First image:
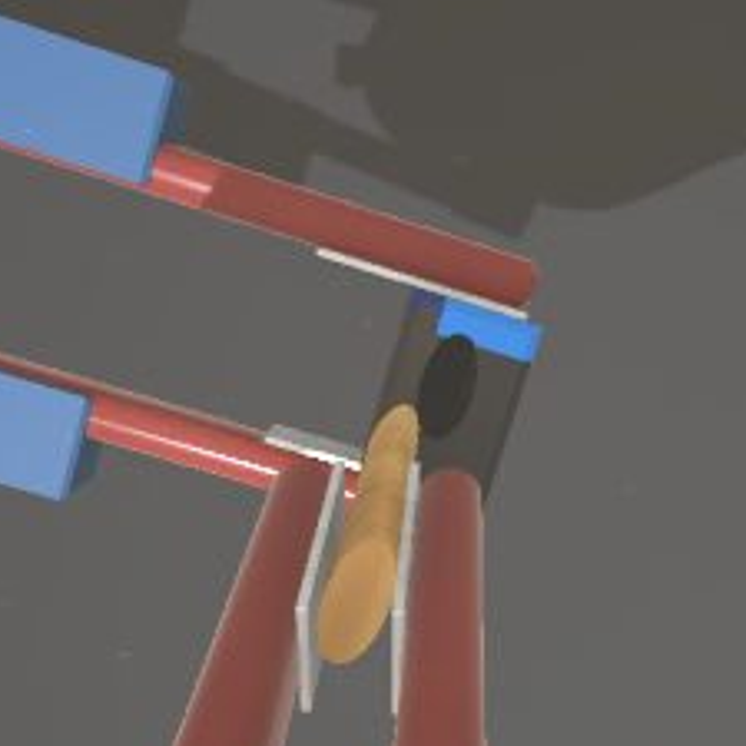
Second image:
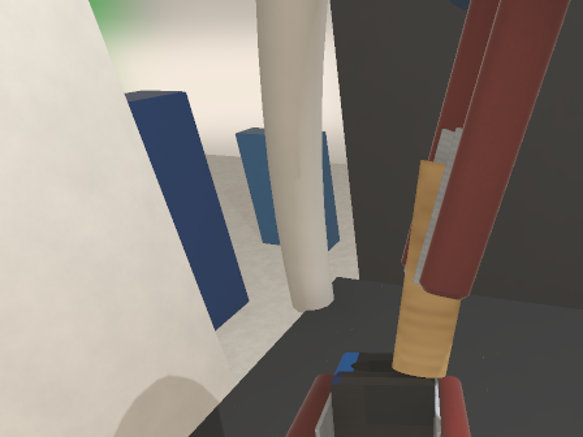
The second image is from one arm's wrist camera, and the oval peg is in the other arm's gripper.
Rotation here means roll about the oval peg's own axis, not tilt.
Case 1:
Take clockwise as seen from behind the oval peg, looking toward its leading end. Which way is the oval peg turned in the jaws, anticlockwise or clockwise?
clockwise
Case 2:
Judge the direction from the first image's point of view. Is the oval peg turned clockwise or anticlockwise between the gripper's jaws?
clockwise
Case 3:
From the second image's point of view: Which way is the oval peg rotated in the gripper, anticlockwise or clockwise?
clockwise
